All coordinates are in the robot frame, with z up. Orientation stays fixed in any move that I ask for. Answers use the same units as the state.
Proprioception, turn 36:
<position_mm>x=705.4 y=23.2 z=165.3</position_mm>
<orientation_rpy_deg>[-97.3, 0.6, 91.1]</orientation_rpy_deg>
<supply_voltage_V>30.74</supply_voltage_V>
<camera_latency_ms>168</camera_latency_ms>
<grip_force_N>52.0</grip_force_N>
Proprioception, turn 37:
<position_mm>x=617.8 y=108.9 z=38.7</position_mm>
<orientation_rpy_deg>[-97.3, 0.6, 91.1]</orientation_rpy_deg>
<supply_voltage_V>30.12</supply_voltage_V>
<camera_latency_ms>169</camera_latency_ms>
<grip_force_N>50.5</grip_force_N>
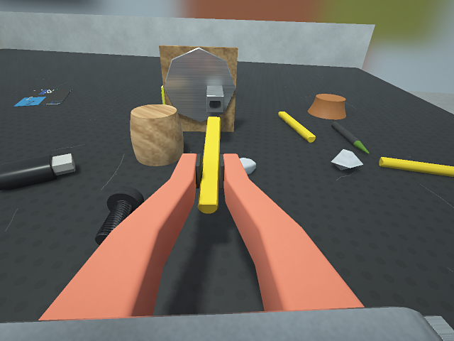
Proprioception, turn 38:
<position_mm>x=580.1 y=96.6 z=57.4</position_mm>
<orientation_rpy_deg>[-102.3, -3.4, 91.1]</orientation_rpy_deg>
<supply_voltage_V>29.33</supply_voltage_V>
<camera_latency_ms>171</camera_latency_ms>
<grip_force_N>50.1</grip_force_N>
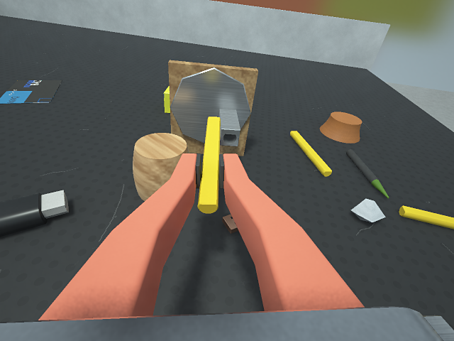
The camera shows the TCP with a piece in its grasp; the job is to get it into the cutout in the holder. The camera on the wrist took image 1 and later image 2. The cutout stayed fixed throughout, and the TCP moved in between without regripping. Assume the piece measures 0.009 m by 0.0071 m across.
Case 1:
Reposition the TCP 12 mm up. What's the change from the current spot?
x=0.0 y=0.0 z=12.0
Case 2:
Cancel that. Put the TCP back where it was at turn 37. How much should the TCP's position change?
x=37.7 y=12.3 z=-18.7
